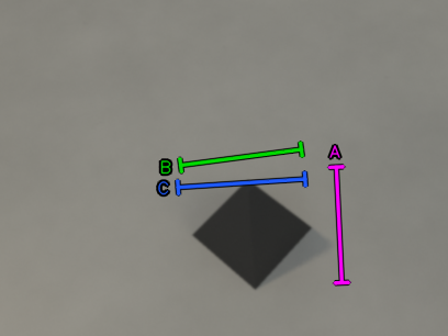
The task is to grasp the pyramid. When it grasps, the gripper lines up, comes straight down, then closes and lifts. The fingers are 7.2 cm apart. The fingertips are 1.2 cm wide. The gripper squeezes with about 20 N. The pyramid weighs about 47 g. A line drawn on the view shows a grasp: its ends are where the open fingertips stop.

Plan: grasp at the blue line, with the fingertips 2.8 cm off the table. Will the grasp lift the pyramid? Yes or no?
No
